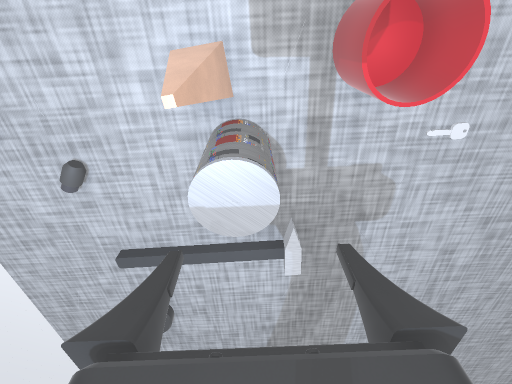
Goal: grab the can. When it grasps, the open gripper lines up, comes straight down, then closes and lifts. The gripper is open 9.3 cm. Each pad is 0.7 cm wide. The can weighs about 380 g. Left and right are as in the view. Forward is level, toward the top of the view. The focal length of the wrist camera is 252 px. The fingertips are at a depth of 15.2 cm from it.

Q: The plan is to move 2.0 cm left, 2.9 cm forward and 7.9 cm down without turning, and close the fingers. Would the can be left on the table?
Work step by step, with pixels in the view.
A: Open fingertips: (175, 157) and (289, 152)
Their height above the table: 8.9 cm
Way in: clear.
The fingers overlap it by 2.1 cm from their tips.
They meet a corner or a slope.
That's too steep for friction to hold.
Answer: Yes
